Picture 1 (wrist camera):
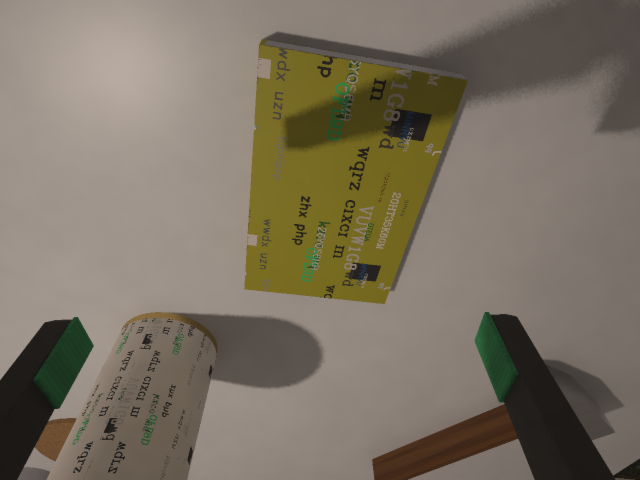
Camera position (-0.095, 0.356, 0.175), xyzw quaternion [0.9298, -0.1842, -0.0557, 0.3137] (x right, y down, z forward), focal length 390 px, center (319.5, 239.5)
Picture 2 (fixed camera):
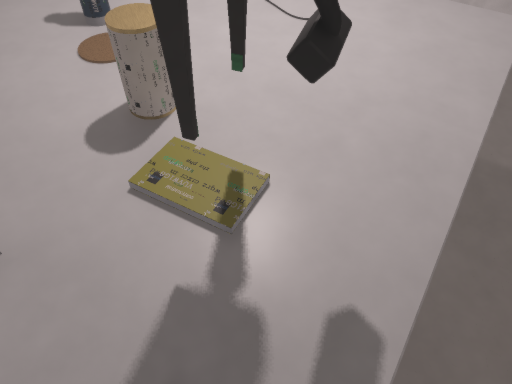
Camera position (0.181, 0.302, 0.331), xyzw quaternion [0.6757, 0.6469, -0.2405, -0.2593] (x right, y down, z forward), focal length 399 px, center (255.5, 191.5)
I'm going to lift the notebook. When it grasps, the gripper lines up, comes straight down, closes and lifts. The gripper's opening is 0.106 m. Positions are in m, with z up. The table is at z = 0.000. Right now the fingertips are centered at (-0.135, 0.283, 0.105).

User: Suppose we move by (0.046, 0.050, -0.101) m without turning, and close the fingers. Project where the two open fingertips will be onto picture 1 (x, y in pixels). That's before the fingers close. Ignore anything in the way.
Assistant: (212, 8) and (491, 6)

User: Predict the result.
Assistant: The fingers miss it, and close on air.

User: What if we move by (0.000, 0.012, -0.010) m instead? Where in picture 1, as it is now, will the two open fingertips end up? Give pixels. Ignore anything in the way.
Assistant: (71, 277) and (460, 273)

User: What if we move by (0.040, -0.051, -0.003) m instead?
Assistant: (299, 387) and (622, 383)

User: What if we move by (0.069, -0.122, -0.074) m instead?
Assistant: (403, 326) and (592, 324)
